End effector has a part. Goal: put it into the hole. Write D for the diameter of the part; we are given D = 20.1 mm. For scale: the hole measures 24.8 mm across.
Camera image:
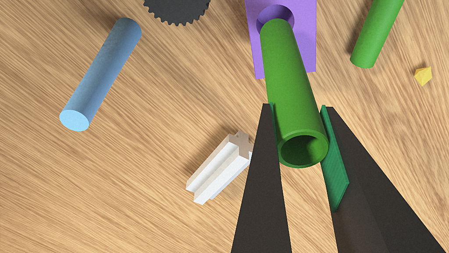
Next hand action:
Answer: It's lined up and straight, so push it straight in.
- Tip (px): [276, 34]
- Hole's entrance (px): [275, 23]
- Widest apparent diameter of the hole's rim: 39 px
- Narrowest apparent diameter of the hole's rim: 35 px
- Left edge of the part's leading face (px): [260, 38]
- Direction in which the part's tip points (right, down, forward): [0.03, -0.64, 0.76]
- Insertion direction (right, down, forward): [0.04, -0.67, 0.74]
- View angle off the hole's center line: 25°
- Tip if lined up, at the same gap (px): [277, 34]
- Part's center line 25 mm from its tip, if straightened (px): [279, 55]
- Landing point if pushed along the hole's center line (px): [274, 23]
